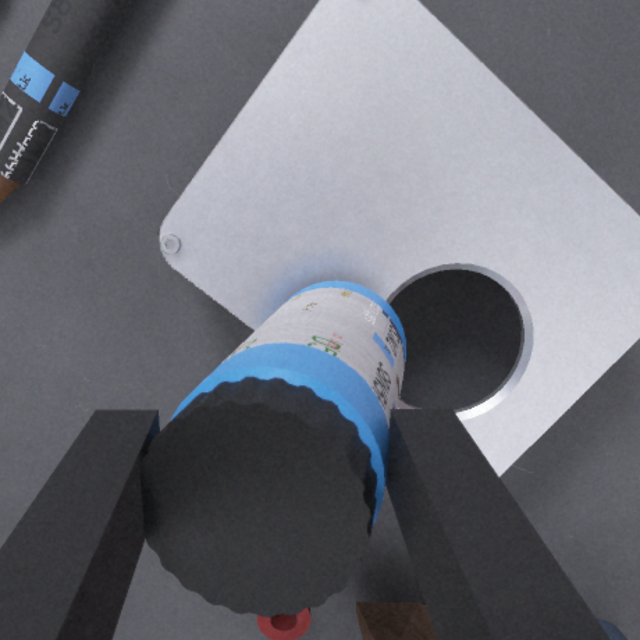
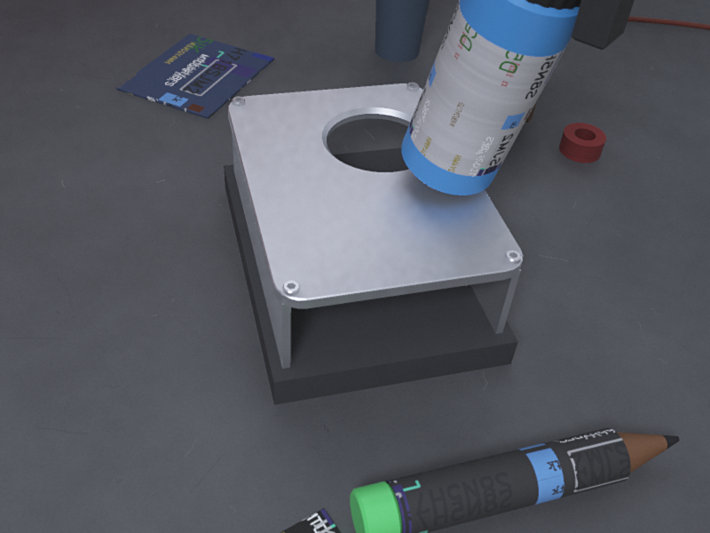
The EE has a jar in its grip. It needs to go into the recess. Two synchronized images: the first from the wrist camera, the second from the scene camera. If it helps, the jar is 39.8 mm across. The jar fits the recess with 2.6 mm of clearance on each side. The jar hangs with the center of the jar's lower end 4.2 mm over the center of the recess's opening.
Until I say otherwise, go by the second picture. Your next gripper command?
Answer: Swing the jar's tail end 12 degrees left and 6 degrees to the far side, pivoting on its leading end. Shift the jar 29.6 mm left and 17.4 mm to the far side. Then guide it straight in.
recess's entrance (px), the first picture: [451, 346]
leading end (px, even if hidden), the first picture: [337, 347]
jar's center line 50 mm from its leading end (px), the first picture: [305, 407]
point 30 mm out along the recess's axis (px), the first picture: [480, 377]
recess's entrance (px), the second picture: [378, 138]
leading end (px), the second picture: [446, 162]
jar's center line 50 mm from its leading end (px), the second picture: [493, 64]
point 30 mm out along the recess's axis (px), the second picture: [384, 75]
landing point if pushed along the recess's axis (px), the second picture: [445, 170]
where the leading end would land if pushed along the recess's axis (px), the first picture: [336, 344]
